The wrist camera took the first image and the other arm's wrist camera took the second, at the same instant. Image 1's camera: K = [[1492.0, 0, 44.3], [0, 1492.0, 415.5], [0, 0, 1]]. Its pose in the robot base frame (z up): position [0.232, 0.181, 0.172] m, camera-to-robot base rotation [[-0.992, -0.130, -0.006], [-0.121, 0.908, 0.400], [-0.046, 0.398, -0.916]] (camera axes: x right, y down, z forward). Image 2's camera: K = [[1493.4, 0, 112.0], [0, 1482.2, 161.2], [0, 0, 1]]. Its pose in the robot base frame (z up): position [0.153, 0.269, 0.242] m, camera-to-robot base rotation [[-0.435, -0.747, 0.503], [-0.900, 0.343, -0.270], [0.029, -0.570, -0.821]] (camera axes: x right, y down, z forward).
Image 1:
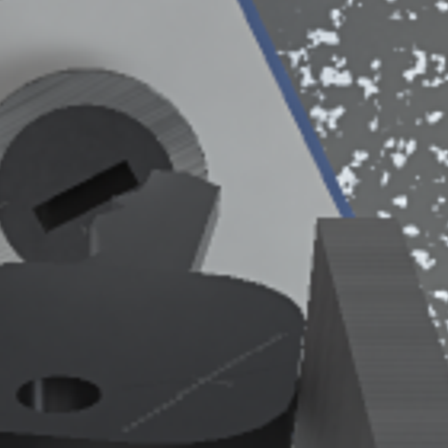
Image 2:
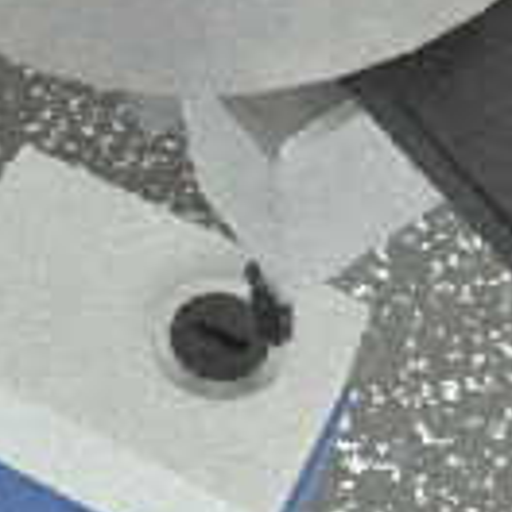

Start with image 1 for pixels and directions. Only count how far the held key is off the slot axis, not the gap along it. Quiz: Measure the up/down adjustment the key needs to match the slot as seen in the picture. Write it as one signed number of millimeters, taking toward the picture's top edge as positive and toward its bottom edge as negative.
-2.8 mm
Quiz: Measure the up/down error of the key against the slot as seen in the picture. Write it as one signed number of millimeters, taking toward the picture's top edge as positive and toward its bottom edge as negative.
+2.8 mm
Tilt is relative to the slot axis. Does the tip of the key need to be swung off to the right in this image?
No.
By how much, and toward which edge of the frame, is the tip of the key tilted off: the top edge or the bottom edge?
3° toward the top edge
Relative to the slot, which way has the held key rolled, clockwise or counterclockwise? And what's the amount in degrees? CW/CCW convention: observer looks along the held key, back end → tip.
28° clockwise
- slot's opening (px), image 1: (85, 196)
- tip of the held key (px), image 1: (168, 184)
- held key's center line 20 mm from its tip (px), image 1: (121, 287)
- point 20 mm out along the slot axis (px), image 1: (78, 280)
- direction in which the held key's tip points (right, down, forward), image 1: [0.21, -0.43, 0.88]
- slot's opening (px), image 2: (220, 336)
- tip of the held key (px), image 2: (268, 335)
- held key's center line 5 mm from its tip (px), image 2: (267, 313)
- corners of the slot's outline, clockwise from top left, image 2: (197, 317), (250, 342), (243, 355), (190, 329)
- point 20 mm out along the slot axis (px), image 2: (234, 260)
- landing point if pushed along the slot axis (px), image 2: (262, 359)
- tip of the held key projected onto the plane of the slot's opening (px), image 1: (166, 160)
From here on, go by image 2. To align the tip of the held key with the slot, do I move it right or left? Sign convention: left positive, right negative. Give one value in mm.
6.2
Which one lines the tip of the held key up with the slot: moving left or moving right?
left
